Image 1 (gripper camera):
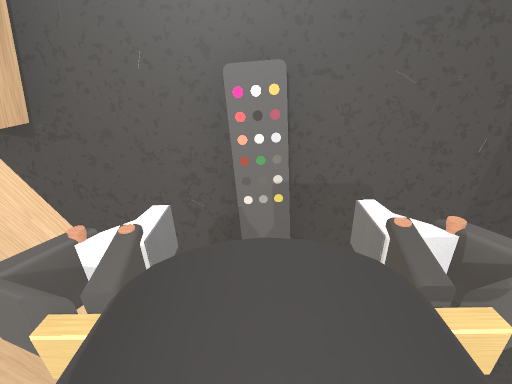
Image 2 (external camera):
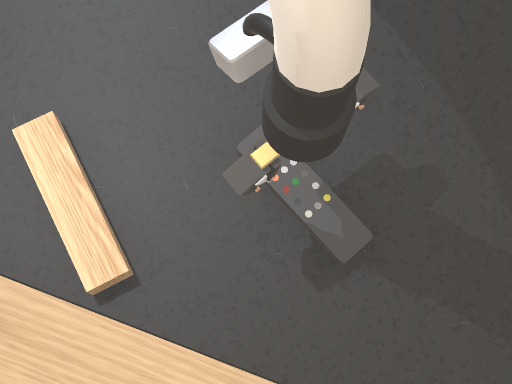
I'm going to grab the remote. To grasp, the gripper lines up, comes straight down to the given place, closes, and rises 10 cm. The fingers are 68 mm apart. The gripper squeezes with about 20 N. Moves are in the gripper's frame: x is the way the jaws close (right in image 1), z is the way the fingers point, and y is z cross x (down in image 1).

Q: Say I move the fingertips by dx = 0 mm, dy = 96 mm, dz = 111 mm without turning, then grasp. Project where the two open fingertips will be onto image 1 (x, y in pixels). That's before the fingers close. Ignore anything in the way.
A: (227, 250) and (300, 248)

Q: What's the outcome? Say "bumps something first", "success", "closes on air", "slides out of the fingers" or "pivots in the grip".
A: success
